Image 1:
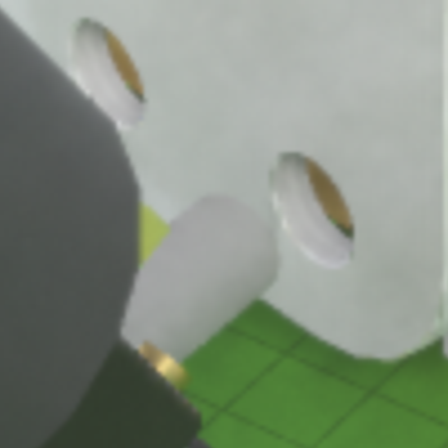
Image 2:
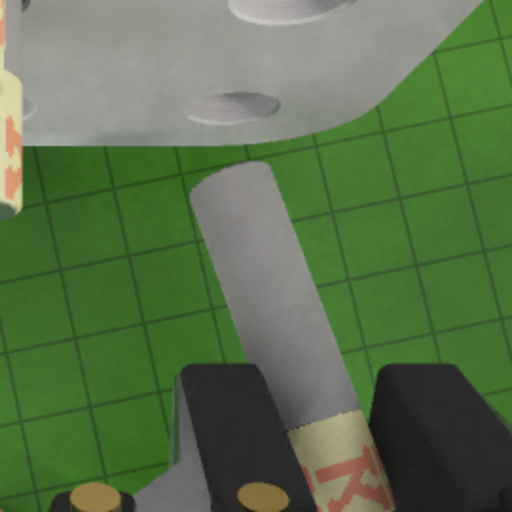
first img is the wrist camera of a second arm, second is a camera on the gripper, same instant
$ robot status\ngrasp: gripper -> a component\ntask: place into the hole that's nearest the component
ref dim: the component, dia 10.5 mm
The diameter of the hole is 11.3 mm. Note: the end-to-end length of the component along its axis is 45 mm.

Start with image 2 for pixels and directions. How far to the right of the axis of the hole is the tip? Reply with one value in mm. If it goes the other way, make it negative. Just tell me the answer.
-0.5

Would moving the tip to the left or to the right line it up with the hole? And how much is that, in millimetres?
right, 0.5 mm

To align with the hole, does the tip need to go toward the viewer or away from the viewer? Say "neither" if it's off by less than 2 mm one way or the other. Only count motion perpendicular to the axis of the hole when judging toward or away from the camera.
neither

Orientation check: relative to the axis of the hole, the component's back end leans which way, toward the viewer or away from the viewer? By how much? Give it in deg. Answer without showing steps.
toward, 4°

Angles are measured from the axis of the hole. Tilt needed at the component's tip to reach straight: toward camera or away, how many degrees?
Toward, 4°

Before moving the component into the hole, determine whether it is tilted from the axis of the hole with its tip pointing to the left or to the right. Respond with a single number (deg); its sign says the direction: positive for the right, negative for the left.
-18

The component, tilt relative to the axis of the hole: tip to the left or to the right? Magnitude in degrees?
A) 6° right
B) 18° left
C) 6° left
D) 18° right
B
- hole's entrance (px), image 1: [311, 210]
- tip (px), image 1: [233, 244]
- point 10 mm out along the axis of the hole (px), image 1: [231, 255]
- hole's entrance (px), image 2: [231, 109]
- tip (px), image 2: [228, 179]
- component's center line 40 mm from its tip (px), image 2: [341, 489]
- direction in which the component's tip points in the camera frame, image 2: [-0.29, -0.94, 0.20]
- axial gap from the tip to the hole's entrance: 9.2 mm
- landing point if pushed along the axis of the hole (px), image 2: [227, 108]
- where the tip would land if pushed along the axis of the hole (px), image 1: [306, 203]

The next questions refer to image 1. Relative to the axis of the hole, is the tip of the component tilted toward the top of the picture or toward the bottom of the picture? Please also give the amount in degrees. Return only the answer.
up, 7°

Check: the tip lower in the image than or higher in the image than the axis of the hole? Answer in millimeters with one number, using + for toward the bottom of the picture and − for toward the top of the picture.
-0.8

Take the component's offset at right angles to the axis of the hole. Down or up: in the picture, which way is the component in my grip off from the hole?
up
